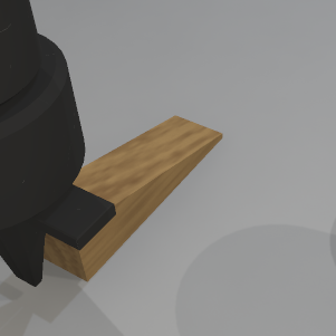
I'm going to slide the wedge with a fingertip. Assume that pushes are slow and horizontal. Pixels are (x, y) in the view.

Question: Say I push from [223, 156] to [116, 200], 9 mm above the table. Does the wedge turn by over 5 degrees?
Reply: Yes
